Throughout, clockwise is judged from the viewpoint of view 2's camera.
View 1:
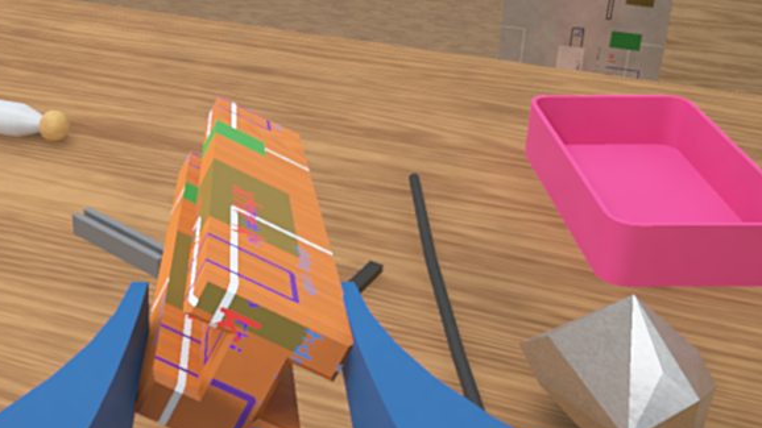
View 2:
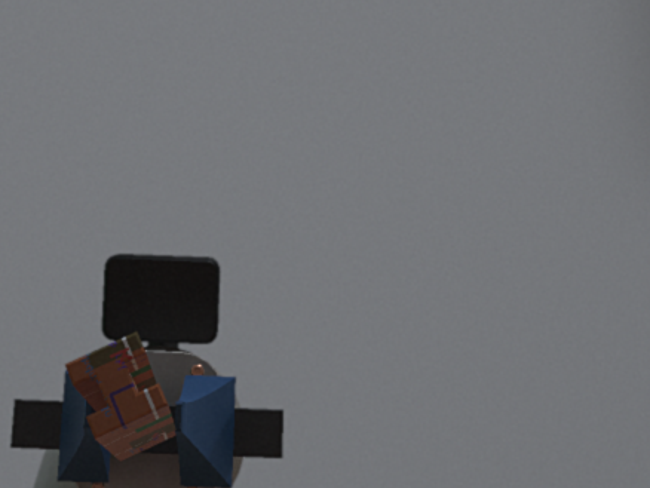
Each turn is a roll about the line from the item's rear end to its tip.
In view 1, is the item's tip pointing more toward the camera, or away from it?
Away
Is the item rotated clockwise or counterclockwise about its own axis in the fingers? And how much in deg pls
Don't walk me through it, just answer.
27 degrees counterclockwise
